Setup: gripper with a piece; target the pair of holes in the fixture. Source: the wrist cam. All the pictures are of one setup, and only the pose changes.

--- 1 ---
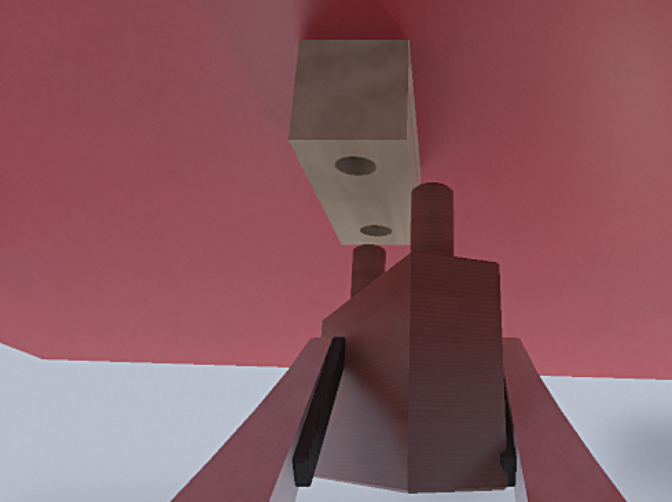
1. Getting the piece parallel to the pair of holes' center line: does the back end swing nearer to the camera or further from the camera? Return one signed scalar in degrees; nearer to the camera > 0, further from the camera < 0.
0

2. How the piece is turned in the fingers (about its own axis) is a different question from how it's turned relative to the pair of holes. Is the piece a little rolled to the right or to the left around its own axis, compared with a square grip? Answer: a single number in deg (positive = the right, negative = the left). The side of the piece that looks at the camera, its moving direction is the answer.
25

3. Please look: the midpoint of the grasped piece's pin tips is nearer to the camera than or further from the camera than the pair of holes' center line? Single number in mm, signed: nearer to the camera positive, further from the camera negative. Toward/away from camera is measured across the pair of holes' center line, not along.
8.4

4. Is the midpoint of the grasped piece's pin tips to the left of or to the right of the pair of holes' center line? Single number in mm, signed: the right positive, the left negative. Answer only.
5.8

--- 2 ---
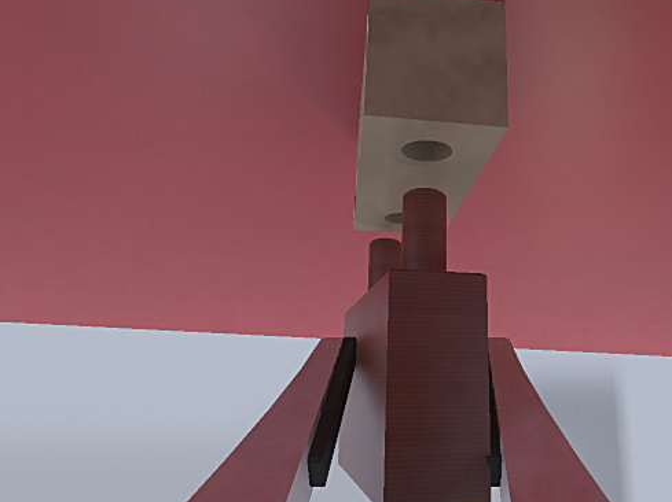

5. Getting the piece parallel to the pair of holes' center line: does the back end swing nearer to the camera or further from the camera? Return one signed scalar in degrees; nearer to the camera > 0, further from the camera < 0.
2

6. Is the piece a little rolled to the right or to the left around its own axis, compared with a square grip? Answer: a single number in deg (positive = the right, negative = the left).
16

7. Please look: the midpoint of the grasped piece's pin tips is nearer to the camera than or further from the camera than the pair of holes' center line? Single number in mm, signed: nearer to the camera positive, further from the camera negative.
-7.7

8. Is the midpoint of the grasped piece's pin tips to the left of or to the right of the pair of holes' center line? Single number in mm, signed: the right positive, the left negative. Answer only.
-1.7

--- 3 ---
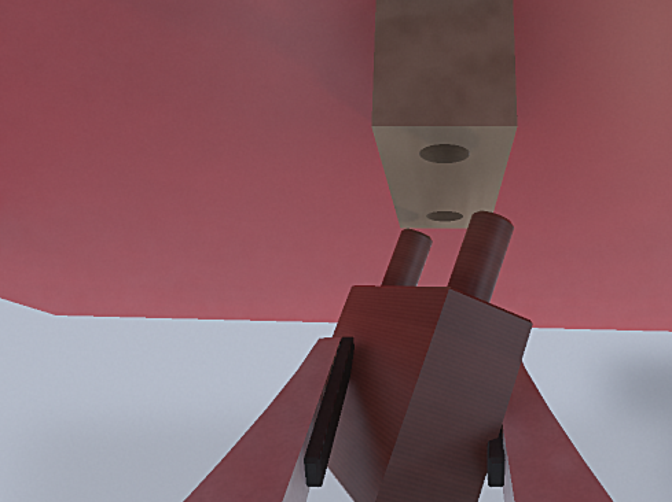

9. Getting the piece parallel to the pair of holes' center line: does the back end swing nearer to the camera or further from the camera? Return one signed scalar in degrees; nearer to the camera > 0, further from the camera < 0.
1

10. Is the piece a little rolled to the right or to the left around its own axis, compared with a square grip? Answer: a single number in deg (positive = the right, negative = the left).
25

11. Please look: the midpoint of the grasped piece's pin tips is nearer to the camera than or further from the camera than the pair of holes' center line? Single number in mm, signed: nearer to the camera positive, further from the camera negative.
-6.1

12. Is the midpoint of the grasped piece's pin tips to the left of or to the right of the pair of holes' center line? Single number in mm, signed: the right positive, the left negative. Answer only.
1.1

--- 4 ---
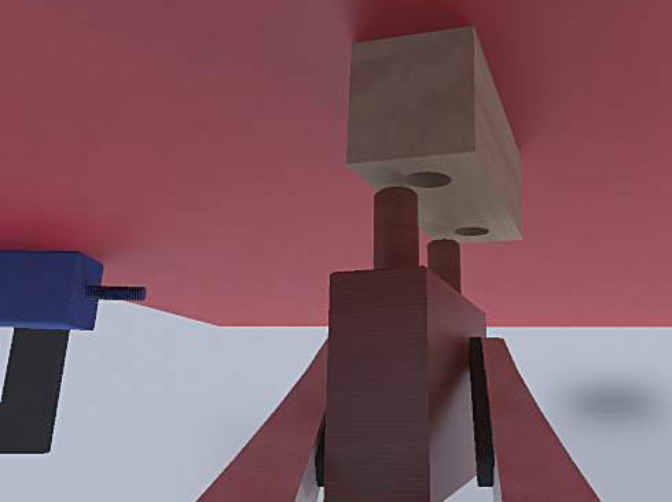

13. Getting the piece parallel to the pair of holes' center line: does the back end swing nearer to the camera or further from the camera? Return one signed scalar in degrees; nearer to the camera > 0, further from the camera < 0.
-1

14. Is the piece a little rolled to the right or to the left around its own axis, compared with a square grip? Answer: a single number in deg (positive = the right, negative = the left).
-13

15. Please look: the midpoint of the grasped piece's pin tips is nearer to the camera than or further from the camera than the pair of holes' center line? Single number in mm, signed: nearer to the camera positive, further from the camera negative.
-1.2

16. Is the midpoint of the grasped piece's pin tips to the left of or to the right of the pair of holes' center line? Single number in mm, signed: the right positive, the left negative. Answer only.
-5.3

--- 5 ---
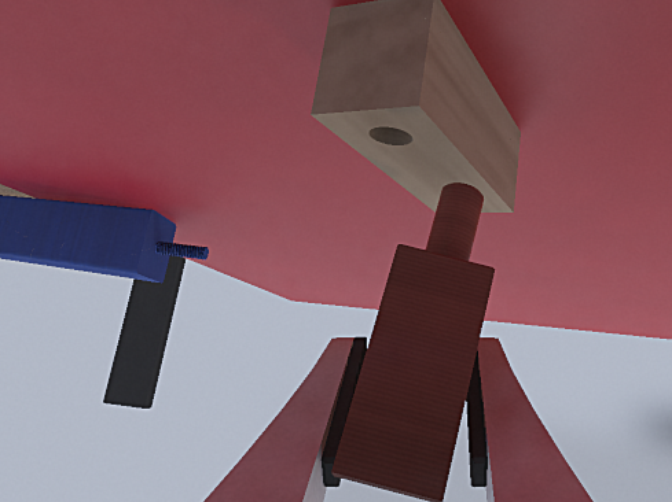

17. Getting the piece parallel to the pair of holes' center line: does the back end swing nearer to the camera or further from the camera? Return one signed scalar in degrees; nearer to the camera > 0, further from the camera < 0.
-6

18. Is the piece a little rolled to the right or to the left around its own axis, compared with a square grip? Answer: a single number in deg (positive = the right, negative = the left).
4

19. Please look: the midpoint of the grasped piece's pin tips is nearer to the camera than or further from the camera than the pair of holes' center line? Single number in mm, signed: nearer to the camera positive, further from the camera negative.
1.0

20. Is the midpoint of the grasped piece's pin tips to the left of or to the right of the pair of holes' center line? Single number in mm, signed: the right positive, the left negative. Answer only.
6.1

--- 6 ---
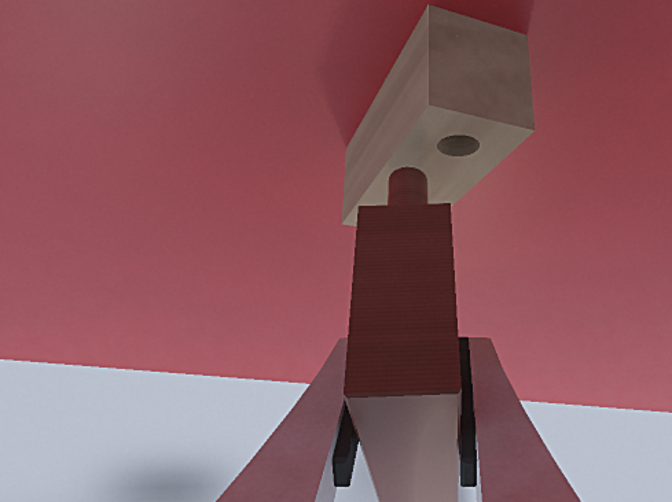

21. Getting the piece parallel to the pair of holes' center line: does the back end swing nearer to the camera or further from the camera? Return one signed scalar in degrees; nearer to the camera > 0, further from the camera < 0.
-18

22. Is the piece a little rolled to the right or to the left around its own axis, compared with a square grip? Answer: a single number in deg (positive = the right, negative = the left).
0

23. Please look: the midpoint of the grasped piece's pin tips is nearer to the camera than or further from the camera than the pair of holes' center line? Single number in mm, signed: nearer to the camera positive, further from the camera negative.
-4.8

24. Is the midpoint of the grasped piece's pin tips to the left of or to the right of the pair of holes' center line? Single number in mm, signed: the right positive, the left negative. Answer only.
-1.9

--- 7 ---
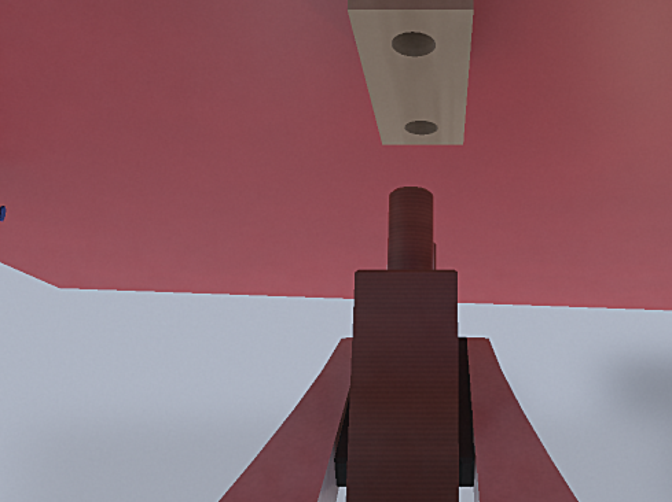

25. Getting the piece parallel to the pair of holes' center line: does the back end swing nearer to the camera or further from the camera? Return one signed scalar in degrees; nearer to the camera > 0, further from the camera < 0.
0

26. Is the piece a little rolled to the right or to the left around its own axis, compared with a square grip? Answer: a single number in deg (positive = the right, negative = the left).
0

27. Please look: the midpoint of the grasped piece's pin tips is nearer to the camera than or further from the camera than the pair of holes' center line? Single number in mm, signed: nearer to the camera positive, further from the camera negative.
0.0

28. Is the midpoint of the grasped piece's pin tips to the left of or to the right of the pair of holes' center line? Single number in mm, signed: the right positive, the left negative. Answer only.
0.0

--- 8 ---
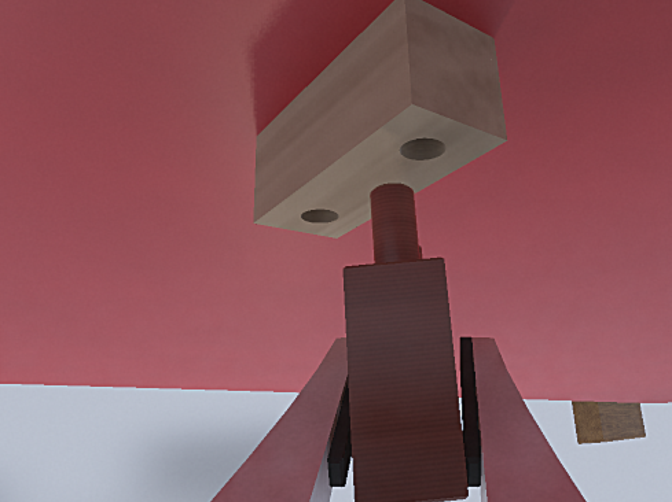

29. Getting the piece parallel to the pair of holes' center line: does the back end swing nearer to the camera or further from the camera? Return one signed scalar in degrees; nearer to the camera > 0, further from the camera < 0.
3

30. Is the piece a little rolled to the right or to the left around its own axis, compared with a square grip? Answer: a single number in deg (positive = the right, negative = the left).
0

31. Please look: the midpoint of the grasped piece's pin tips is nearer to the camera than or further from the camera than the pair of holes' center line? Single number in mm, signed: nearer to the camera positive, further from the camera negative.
-4.6

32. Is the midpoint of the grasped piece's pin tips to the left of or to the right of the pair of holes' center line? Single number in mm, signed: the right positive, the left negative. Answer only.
5.7
